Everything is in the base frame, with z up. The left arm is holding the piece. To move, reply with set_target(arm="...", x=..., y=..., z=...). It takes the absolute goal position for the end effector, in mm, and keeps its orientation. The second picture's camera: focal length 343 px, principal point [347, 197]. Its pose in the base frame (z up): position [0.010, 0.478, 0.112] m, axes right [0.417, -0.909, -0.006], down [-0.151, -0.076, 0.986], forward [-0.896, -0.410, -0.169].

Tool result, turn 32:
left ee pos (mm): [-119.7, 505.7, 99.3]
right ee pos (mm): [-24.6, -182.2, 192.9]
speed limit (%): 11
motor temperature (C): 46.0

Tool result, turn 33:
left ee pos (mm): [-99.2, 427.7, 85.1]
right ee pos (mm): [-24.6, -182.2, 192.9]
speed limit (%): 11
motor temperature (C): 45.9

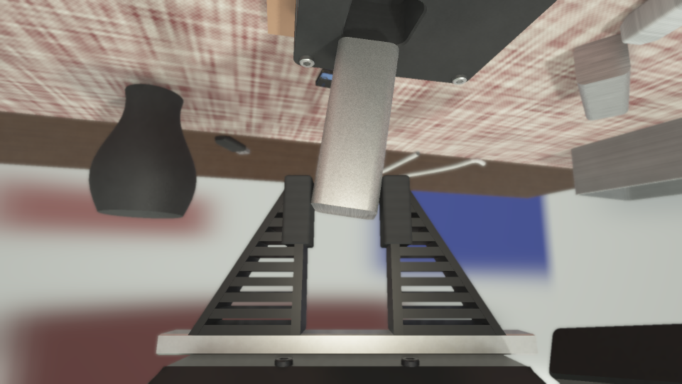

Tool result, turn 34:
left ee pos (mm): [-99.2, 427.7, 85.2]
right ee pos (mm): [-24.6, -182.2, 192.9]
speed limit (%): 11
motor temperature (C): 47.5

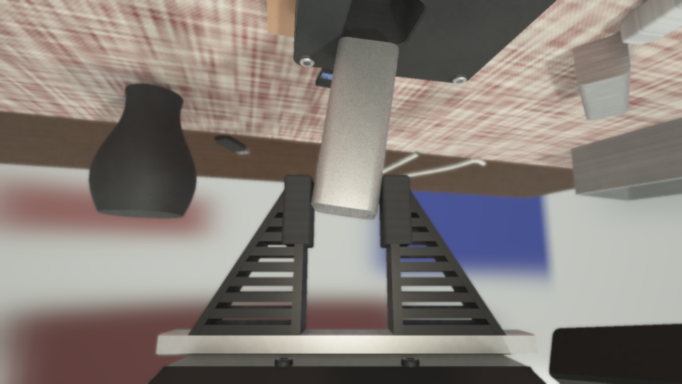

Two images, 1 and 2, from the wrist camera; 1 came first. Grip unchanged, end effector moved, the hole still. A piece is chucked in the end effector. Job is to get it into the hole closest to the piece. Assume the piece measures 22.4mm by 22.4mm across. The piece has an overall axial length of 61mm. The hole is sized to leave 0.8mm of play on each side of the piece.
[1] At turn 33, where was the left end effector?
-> [-99.2, 427.7, 85.1]
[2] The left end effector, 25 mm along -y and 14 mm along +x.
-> set_target(arm="left", x=-85.2, y=402.7, z=85.2)
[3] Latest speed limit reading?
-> 11%
